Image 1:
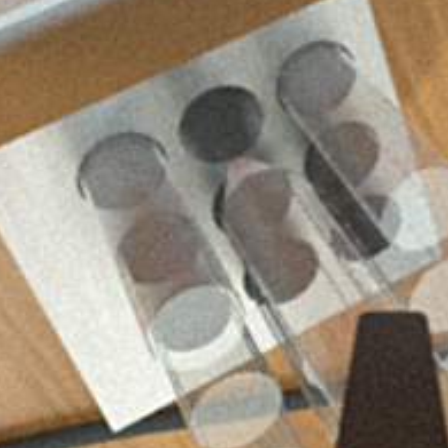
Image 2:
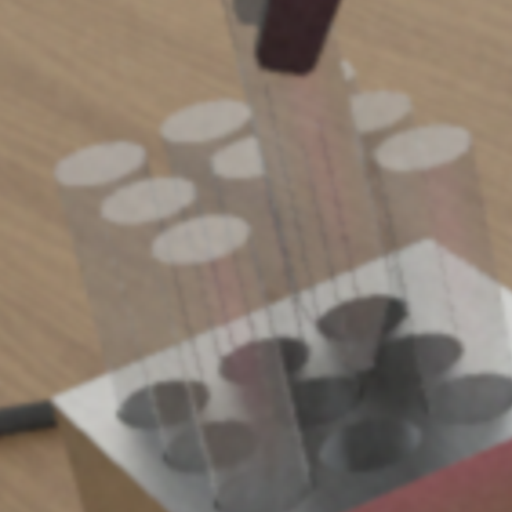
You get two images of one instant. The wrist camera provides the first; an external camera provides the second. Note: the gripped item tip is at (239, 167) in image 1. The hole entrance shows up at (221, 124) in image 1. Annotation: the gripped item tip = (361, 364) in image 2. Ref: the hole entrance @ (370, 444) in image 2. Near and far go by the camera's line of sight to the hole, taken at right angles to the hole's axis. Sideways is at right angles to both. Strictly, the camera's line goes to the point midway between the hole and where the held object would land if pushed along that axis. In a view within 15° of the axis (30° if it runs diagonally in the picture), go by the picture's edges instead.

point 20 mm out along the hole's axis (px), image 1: (256, 177)
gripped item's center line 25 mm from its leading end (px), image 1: (289, 241)
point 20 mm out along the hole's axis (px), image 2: (347, 343)
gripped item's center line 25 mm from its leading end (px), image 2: (330, 234)
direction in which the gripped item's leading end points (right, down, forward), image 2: [0.21, 0.82, 0.54]
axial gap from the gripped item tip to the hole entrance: 15.2 mm
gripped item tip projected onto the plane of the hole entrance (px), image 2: (378, 441)
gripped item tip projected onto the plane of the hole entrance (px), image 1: (213, 127)
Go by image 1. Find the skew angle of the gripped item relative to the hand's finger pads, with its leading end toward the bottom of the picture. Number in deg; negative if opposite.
-3
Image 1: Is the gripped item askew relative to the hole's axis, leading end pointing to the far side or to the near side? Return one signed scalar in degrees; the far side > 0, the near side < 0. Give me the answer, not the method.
0
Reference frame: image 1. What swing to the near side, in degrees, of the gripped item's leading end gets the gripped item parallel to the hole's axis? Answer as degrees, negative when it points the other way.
0
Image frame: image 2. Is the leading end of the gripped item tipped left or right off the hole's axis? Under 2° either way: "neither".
neither
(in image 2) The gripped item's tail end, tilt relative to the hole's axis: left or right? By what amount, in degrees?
1° left
